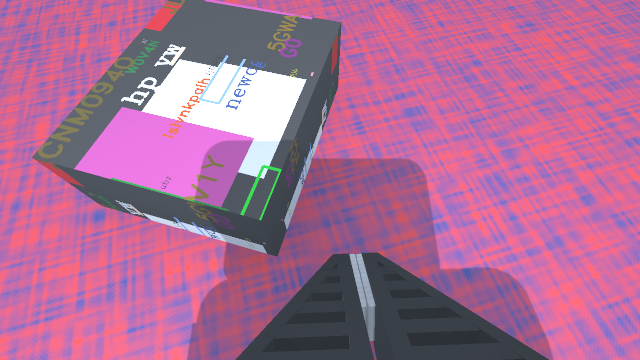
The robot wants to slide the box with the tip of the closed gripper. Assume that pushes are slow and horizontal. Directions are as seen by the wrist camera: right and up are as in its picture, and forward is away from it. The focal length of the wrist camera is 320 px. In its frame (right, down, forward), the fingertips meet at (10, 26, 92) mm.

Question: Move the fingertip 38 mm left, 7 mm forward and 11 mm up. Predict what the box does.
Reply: It slides, and turns clockwise by about 20° (seen from above).
